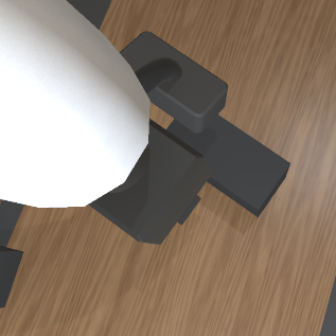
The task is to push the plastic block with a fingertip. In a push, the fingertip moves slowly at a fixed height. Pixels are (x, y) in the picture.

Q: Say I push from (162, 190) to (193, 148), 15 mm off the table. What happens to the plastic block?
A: It slides, and turns clockwise by about 25° (seen from above).
